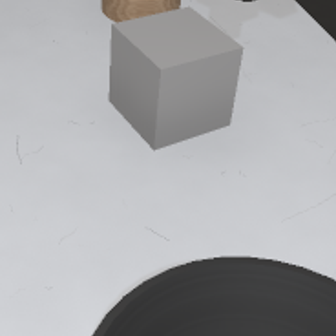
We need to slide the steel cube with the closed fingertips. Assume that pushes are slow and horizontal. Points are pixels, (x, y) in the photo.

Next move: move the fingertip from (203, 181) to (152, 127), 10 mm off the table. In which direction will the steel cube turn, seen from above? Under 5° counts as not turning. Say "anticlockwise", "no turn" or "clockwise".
clockwise
